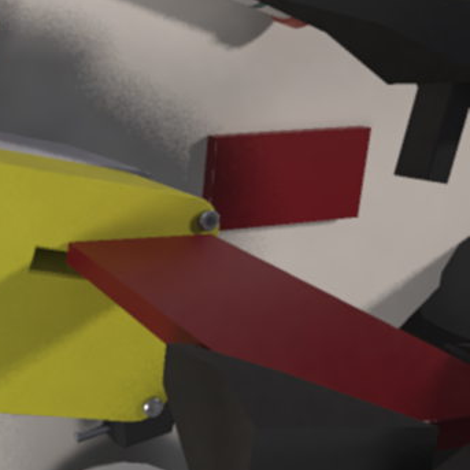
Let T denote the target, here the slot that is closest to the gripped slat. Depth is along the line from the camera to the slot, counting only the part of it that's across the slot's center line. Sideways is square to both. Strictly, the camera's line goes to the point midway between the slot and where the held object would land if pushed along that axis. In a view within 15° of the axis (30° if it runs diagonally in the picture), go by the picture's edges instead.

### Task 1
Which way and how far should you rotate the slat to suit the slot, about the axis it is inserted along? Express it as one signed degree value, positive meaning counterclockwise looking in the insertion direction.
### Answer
-11°

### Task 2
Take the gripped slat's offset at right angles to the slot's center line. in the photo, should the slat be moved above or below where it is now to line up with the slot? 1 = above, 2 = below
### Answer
2

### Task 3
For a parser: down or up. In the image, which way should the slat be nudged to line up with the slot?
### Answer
down

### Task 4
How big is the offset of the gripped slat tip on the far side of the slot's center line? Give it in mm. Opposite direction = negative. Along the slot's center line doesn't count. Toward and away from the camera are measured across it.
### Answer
5.0

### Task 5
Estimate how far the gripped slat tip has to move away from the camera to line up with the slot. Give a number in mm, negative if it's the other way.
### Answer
-5.0

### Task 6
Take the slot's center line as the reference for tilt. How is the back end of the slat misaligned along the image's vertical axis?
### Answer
Tilted down

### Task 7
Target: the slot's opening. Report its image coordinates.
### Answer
(105, 268)

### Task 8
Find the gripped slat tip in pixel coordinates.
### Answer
(139, 247)

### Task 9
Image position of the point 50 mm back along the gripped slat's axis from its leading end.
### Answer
(293, 344)

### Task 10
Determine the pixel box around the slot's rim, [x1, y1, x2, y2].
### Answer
[31, 248, 175, 288]

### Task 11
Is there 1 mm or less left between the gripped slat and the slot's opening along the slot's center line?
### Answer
yes

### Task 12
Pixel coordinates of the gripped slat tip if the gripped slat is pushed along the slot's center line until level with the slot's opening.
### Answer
(138, 246)

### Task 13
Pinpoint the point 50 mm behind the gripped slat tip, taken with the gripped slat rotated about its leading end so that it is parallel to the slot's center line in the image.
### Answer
(299, 333)
